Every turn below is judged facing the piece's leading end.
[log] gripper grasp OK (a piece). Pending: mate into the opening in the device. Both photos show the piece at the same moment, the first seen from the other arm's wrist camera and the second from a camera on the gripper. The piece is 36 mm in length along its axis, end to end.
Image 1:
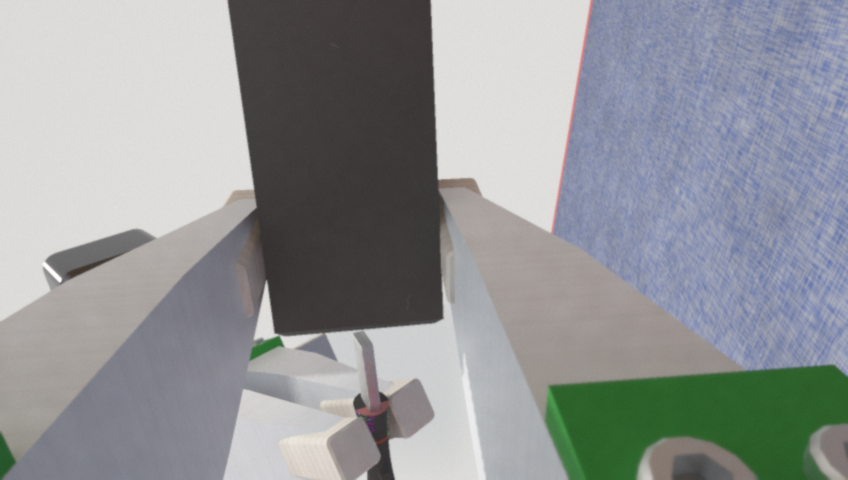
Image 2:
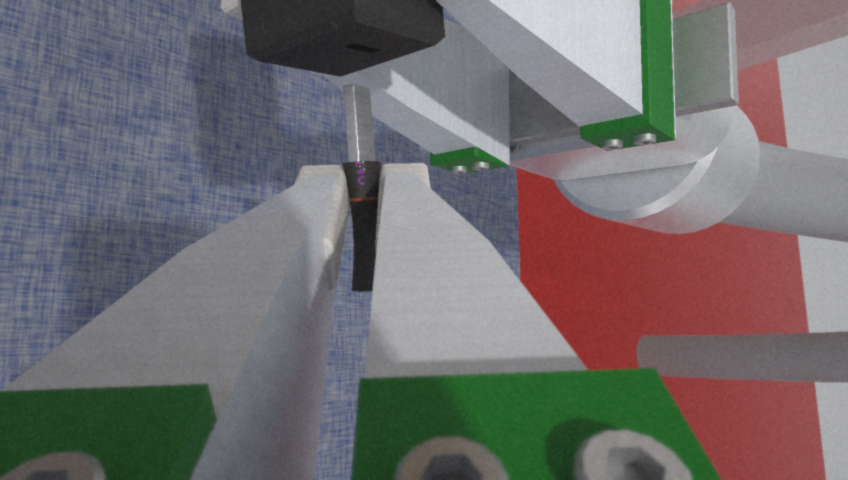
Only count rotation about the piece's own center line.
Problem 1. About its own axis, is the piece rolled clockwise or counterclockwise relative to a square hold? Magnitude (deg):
24 degrees clockwise
